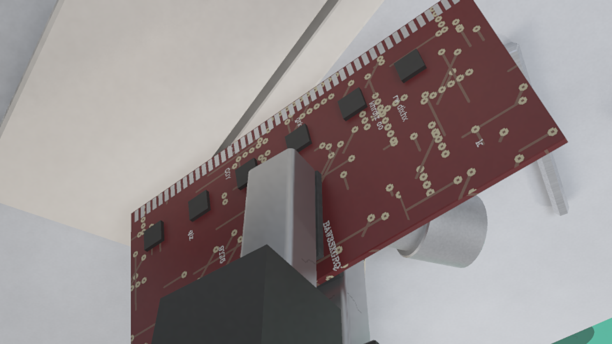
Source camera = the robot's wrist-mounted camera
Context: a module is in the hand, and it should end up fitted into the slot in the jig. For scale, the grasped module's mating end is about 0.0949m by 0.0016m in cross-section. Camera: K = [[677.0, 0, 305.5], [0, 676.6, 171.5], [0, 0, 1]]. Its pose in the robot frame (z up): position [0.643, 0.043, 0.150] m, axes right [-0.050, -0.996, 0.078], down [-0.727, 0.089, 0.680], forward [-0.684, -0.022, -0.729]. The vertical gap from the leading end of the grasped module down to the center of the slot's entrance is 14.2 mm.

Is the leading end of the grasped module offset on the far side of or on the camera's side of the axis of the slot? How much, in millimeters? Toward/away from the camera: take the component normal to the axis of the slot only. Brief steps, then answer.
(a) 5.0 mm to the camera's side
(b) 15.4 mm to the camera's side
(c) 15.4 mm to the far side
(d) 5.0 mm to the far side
Leading end at x=282, y=111, slot at x=291, y=56
Gap along the axis ≈ 14.2 mm
Pushed straight in, it lands at x=279, y=75
Its miss has a component of 17.4 px away from the camera
Scale that way ≈ 3.48 px/mm
Offset = 17.4 / 3.48 = 5.0 mm
So: d
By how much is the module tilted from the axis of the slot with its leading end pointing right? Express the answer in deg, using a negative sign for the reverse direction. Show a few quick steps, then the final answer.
Leading end at x=282, y=111
30 mm back along its center line: x=306, y=208
If it were straight, that would be at x=291, y=205
The difference has a component of 15.1 px right
At about 5.1 px/mm, that's 15.1 / 5.1 = 3.0 mm
Its tail end leans asin(3.0 / 30) = 6° that way, so its leading end points left
So: -6
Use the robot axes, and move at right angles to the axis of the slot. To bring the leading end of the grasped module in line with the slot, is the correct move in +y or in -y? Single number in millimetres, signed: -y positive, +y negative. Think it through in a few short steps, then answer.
Move right ≈ 3.3 mm, along [0.01, -1.00, 0.00]
Move away from the camera ≈ -5.0 mm, along [-1.00, -0.01, 0.00]
y: 3.3 × -1.0 + -5.0 × -0.01 = -3.2 mm
So: 3.2
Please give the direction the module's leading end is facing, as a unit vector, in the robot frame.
[0.04, 0.10, -0.99]
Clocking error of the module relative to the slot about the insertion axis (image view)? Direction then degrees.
CW 20 deg
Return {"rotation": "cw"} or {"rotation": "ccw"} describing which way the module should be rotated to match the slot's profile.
{"rotation": "ccw"}
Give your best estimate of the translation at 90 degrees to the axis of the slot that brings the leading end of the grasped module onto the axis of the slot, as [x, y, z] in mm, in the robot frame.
[5.0, -3.3, 0.0]
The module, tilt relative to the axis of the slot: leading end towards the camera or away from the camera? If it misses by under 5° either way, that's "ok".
ok
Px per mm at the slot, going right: 4.2
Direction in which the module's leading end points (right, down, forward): [-0.18, -0.70, 0.69]
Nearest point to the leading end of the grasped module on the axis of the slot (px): x=295, y=92
